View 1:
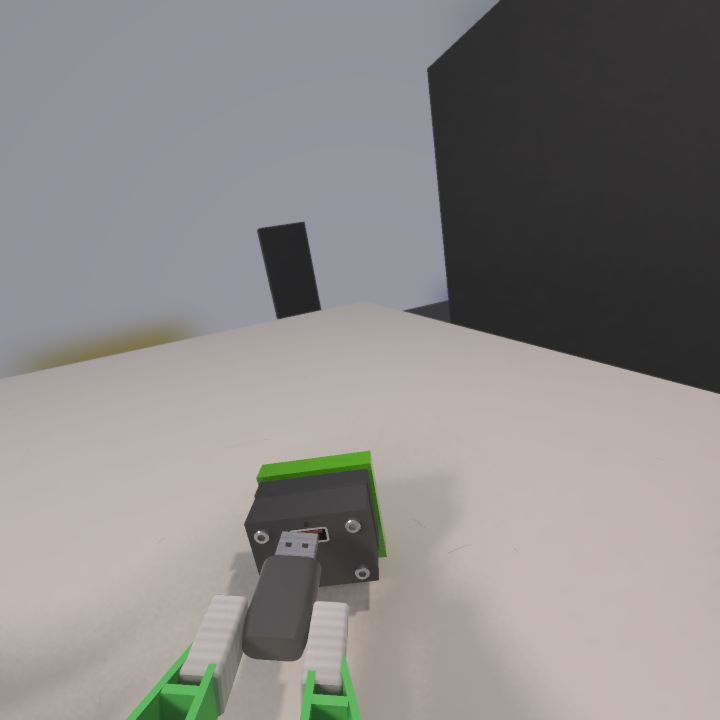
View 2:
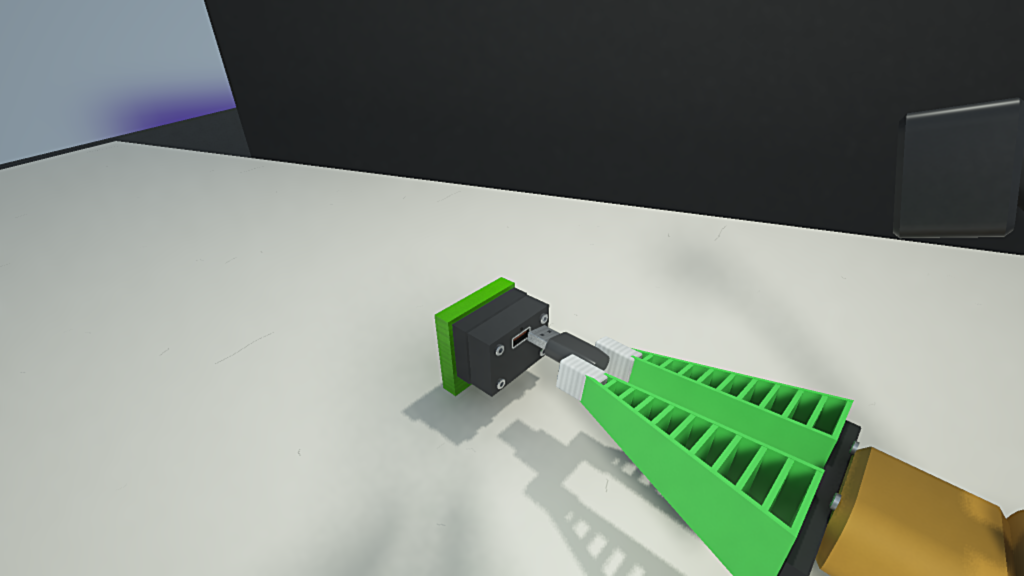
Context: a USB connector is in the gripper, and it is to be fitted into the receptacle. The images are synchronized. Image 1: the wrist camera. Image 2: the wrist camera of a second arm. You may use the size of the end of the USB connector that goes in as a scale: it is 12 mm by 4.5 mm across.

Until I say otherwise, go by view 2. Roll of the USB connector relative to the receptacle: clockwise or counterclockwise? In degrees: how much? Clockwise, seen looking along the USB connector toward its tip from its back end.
11 degrees clockwise
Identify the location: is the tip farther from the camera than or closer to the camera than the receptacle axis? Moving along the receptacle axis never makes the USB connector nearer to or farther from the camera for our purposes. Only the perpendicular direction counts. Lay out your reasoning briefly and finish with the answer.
View 2: tip at (535, 332), receptacle at (521, 337)
View 1: tip at (300, 537), receptacle at (309, 535)
Let g be the gap along the axis, d the offset away from view 2's camera, and s the offset downward in view 2
s ≈ -5.4 mm
In view 2 it looks 4.9 mm out along the axis: 0.85 g + 0.52 d + 0.01 s = 4.9
In view 1 it looks -2.8 mm across the axis (right is positive): 0.91 d - 0.41 s = -2.8
Solving: g = 9.2 mm, d = -5.5 mm
So: Closer
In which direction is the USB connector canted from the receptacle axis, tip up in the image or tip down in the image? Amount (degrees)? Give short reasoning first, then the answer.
Tip at (535, 332)
30 mm back along its center line: (588, 360)
If it were straight, that would be at (588, 359)
The difference has a component of 1.5 px down in the image
At about 2.29 px/mm, that's 1.5 / 2.29 = 0.7 mm
Its back end leans asin(0.7 / 30) = 1° that way, so its tip points up in the image
So: 1 degree up
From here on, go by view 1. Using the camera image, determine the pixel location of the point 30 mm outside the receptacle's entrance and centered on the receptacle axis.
(294, 612)
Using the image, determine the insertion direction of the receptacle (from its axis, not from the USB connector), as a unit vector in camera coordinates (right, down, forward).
[0.02, -0.30, 0.95]
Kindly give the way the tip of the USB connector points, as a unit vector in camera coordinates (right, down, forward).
[0.04, -0.31, 0.95]
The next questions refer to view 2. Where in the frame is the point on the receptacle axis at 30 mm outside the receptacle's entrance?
(571, 363)
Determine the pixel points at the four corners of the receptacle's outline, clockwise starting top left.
(512, 339), (529, 327), (529, 335), (513, 347)
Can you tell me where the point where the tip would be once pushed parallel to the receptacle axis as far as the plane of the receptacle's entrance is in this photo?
(521, 324)
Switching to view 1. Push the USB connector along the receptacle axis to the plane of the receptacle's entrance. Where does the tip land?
(304, 518)
